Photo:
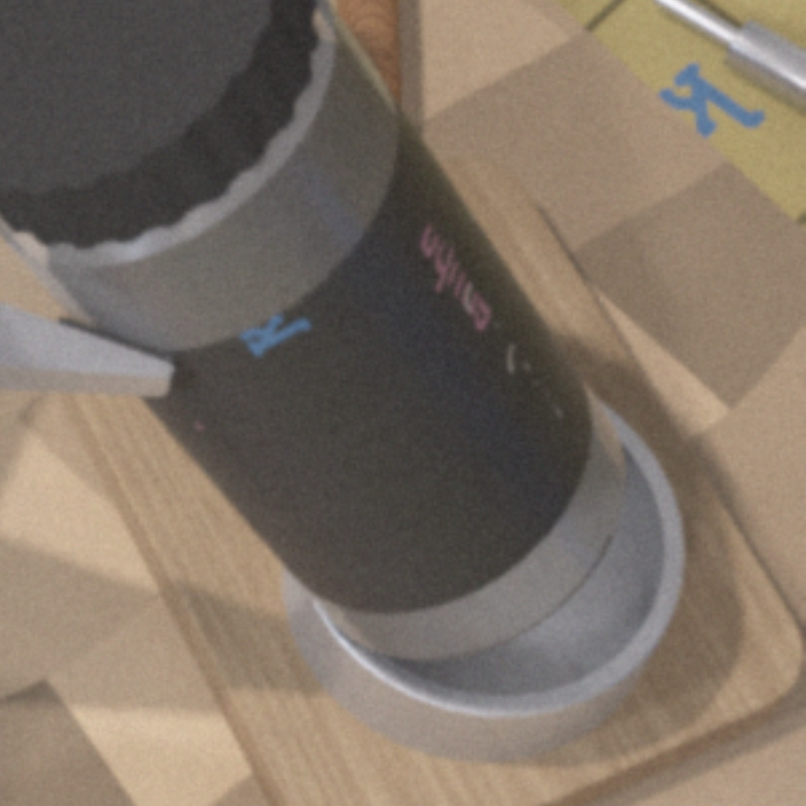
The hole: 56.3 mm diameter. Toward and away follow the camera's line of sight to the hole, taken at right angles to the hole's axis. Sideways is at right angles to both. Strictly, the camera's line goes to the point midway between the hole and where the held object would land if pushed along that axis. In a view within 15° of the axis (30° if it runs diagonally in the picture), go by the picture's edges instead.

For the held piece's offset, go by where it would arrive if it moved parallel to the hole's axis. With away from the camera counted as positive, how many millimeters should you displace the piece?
6 mm
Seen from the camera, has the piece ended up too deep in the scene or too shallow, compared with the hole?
Too shallow
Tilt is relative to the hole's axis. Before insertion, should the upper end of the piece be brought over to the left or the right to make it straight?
right
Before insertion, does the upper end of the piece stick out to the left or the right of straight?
left
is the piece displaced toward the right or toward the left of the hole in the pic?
toward the left
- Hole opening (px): (489, 532)
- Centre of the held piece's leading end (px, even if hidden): (466, 515)
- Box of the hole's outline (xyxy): [315, 377, 663, 696]
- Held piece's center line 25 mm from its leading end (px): (401, 430)
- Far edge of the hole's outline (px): (542, 389)
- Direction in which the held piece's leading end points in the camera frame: [0.50, 0.55, 0.66]
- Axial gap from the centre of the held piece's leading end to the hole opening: 14 mm
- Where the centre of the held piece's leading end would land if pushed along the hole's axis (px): (452, 553)
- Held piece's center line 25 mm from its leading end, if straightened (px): (491, 445)
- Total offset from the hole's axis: 7 mm
